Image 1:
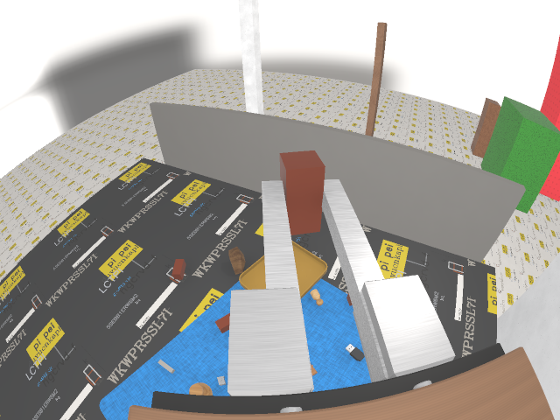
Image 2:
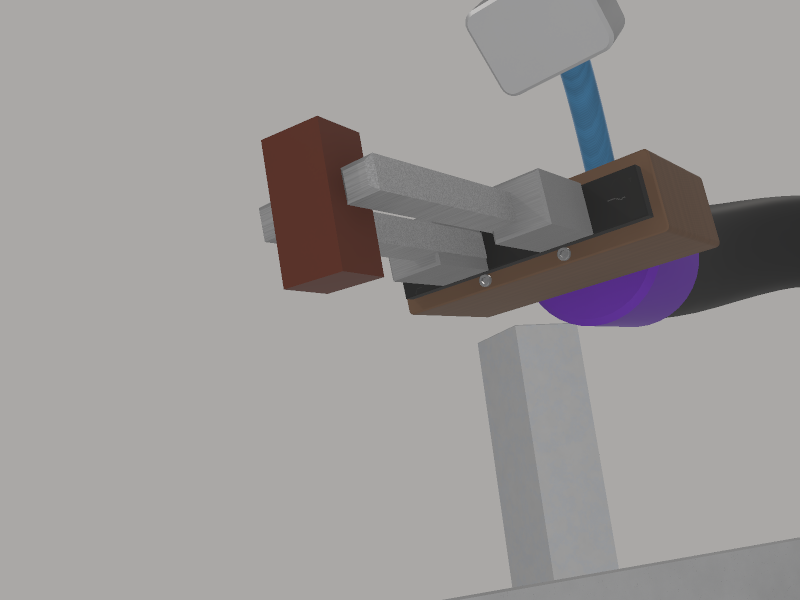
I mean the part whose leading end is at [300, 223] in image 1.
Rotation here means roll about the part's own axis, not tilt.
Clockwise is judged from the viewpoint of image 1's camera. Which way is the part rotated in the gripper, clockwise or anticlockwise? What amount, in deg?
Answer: 5° anticlockwise
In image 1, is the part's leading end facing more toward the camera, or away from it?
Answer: away
